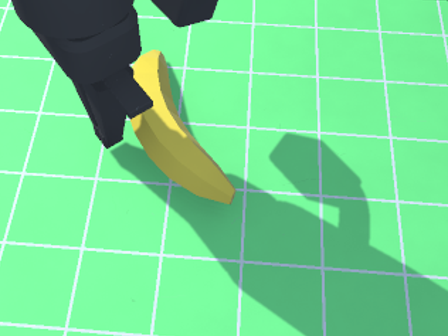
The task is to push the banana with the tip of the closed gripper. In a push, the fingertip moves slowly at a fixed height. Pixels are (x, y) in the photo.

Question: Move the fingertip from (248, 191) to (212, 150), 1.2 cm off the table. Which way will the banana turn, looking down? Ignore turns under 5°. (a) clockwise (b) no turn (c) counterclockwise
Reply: b
